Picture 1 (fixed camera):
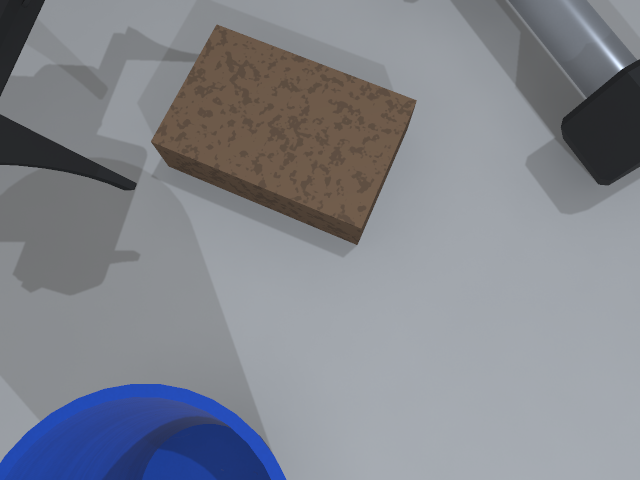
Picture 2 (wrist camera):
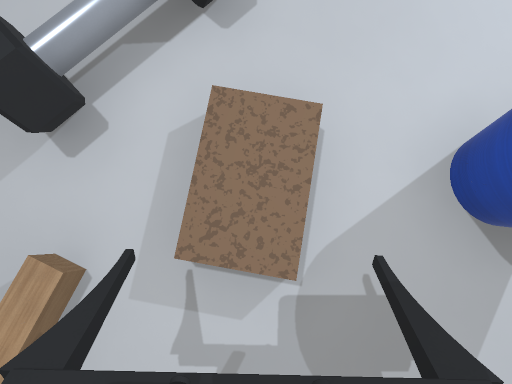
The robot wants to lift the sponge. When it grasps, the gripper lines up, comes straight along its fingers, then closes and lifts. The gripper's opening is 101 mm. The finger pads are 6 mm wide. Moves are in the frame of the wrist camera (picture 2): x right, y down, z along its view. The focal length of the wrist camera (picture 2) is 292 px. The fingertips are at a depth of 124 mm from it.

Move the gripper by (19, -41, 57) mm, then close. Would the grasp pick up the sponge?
No.

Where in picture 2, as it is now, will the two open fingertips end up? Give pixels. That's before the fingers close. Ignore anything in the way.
(202, 167) and (366, 171)

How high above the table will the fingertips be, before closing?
8 mm

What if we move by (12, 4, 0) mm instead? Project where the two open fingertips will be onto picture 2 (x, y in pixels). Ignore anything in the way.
(163, 262) and (402, 268)

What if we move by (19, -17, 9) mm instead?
(183, 211) and (406, 217)

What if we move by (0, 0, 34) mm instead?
(160, 240) and (347, 244)

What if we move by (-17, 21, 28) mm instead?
(124, 283) and (318, 288)
